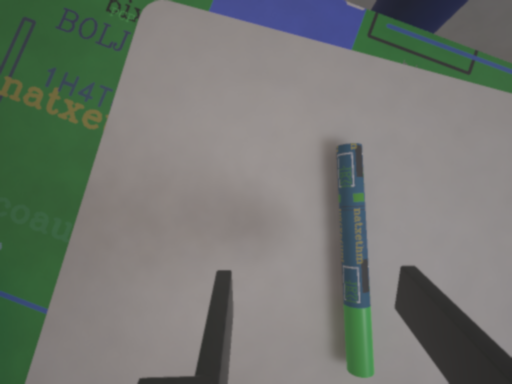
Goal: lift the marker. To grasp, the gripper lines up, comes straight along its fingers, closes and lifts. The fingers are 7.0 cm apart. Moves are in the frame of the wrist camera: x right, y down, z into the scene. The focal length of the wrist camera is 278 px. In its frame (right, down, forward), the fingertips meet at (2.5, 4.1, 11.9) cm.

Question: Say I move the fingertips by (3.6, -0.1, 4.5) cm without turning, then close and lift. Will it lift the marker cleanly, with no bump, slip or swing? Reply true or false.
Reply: false

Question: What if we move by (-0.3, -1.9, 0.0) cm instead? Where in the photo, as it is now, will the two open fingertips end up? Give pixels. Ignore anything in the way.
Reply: (225, 245) and (387, 241)

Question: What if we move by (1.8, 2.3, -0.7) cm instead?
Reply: (275, 354) and (448, 349)

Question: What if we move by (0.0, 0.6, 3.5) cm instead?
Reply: (238, 279) and (364, 275)

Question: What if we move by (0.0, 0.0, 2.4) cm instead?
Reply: (236, 274) and (372, 270)

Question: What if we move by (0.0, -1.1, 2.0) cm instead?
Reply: (236, 253) and (375, 250)

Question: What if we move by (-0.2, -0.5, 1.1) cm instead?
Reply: (231, 271) and (380, 267)
